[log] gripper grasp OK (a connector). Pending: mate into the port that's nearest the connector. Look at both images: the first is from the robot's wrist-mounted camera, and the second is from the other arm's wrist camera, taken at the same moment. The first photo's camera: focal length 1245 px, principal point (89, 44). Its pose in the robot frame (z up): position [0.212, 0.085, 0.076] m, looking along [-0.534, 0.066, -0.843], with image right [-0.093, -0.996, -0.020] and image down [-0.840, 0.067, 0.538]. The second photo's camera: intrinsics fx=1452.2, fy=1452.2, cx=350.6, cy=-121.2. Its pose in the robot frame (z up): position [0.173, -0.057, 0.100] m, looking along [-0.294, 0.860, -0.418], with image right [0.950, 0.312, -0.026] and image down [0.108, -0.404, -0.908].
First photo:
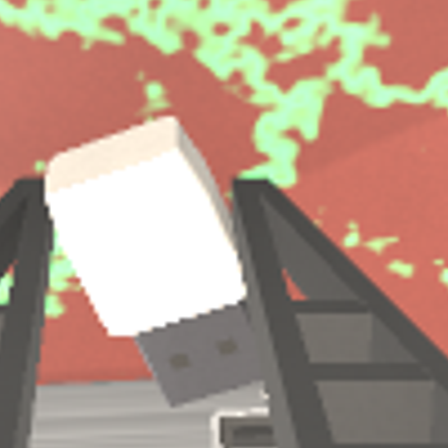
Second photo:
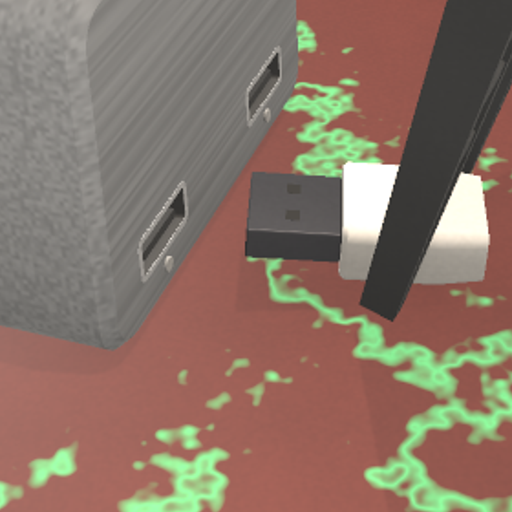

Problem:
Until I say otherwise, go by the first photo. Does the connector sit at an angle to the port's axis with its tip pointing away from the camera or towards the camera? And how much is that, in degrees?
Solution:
towards, 5°

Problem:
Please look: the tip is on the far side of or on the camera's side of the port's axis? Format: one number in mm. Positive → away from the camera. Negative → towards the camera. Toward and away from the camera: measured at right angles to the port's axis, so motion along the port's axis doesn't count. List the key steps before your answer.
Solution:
The first photo: tip at (222, 379), port at (276, 431)
The second photo: tip at (248, 213), port at (164, 230)
Let g be the gap along the axis, d the offset away from the first photo's camera, and s the offset to the right in the first photo
s ≈ -5.6 mm
In the first photo it looks 5.2 mm out along the axis: 0.64 g + 0.76 d + 0.02 s = 5.2
In the second photo it looks 10.1 mm out along the axis: 0.93 g + 0.23 d - 0.3 s = 10.1
Solving: g = 9.3 mm, d = -0.8 mm
Answer: -0.8

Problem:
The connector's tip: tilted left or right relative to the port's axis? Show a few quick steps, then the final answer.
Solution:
Tip at (222, 379)
30 mm back along its center line: (111, 156)
If it were straight, that would be at (210, 156)
The difference has a component of 101.3 px left
At about 10.47 px/mm, that's 101.3 / 10.47 = 9.7 mm
Its back end leans asin(9.7 / 30) = 19° that way, so its tip points right
Answer: right

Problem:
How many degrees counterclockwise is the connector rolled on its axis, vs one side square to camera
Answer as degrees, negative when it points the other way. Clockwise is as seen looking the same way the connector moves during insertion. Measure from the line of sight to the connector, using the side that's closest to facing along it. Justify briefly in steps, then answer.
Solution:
Across its tip, its midline runs from (169, 395) to (275, 363)
Square to the camera, that would run from (171, 404) to (272, 354)
So it's rolled about 15° clockwise
Answer: -15
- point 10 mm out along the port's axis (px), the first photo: (274, 368)
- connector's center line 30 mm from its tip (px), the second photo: (479, 227)
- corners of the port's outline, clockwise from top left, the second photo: (182, 186), (185, 217), (144, 277), (141, 245)
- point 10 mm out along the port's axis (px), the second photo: (236, 245)
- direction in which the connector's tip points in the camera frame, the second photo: [-1.00, -0.07, -0.04]
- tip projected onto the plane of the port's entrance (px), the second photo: (182, 200)
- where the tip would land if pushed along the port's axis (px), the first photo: (225, 438)

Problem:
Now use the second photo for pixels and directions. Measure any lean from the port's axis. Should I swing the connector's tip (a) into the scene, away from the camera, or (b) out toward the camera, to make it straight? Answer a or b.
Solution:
a
